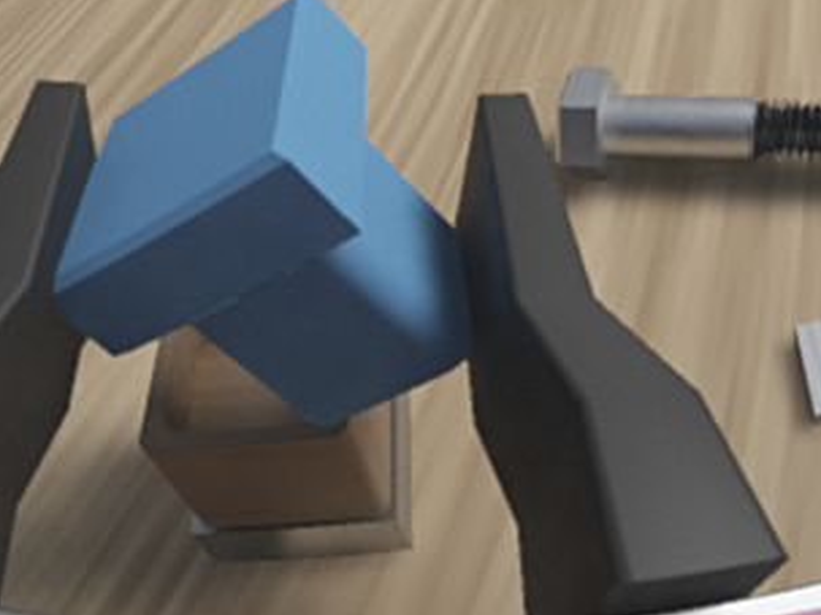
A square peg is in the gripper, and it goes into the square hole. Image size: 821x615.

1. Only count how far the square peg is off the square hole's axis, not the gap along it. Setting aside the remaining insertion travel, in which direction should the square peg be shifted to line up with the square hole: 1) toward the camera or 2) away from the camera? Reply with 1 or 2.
2
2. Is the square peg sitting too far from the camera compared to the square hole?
No
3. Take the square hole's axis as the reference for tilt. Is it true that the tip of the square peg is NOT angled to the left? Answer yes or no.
yes
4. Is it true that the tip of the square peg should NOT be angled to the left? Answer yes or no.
no
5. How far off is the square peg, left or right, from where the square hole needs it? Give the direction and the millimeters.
17.3 mm right
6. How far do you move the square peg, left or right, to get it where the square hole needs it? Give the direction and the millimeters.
17.3 mm left
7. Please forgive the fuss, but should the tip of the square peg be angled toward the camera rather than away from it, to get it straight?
No
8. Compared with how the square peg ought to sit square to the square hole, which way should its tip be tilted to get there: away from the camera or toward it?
Away from the camera
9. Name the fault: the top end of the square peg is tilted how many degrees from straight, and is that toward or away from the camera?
14 degrees away from the camera
